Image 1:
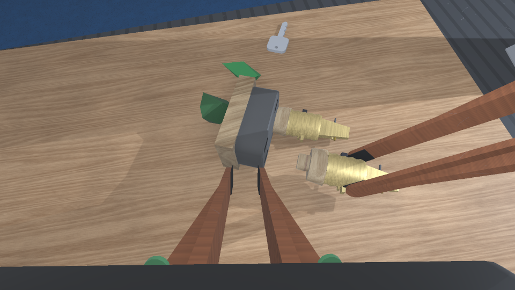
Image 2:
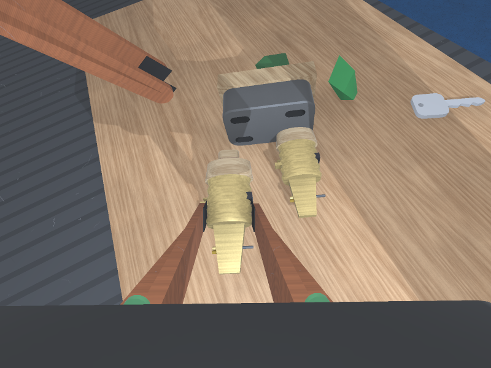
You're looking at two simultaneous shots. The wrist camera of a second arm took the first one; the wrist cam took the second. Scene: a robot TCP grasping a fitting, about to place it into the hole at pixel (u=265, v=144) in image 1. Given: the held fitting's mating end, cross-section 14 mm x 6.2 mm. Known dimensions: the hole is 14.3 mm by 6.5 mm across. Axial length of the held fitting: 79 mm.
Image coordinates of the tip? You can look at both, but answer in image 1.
[297, 160]
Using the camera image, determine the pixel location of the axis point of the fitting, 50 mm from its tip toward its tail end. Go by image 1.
[360, 175]
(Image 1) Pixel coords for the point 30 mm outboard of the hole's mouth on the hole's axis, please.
[301, 152]
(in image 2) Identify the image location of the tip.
[228, 152]
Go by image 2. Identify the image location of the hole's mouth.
[239, 120]
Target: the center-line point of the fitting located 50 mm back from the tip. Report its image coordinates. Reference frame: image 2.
[229, 222]
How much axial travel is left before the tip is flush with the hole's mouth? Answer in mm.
28.0 mm
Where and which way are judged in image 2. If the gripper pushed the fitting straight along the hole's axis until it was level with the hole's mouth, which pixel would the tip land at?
[229, 121]
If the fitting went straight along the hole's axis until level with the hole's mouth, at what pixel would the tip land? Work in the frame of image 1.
[263, 153]
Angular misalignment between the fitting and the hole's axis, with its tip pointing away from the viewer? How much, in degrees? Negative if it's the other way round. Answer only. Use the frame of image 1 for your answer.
-3.3
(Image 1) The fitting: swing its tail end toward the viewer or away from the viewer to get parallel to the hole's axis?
Toward
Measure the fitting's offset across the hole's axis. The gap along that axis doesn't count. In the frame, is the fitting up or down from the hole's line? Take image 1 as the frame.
It's down from the line in the frame.
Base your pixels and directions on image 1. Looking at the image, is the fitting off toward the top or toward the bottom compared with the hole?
It's off toward the bottom of the image.
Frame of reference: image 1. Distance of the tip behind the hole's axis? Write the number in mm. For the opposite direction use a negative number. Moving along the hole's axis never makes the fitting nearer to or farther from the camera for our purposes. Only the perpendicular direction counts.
-3.3
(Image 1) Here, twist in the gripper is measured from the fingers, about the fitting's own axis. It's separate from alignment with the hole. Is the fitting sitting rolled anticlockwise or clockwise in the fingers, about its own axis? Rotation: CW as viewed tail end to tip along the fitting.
Anticlockwise
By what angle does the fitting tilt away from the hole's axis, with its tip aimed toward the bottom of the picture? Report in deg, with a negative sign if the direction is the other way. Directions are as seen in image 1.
-1.6
